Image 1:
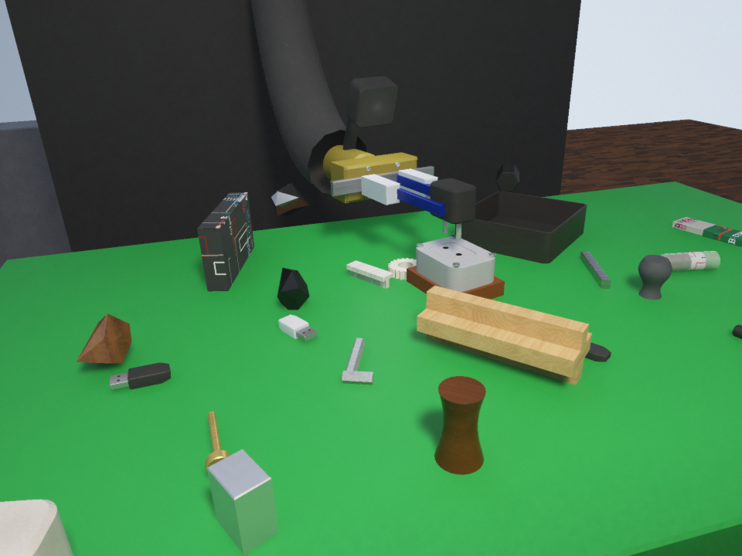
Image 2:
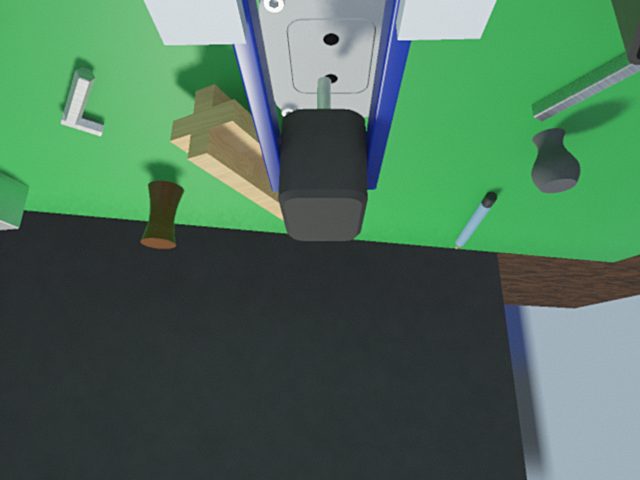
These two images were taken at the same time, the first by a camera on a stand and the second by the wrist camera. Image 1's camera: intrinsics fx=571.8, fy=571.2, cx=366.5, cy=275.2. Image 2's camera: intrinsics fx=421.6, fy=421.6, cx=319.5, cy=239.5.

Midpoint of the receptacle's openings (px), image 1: [452, 251]
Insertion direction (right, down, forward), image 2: [0.01, -0.95, 0.33]
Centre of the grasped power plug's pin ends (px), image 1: [451, 235]
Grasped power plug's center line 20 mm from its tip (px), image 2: [323, 149]
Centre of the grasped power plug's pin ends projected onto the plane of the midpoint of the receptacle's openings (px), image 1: [451, 252]
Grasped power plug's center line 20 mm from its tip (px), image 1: [452, 213]
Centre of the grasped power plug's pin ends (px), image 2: [324, 99]
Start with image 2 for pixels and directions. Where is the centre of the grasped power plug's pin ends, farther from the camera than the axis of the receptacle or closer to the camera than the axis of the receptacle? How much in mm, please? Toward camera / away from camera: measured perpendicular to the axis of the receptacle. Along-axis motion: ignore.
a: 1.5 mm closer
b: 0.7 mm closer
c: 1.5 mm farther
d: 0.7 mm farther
c
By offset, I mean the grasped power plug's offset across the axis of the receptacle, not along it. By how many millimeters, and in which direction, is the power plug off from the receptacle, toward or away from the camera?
1.5 mm away from the camera
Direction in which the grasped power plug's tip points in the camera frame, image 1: [0.04, 0.91, 0.41]
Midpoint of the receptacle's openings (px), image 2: [330, 60]
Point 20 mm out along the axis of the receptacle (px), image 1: [452, 229]
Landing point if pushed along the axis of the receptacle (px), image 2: [324, 63]
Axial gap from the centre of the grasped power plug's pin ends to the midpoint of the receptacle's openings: 15.2 mm
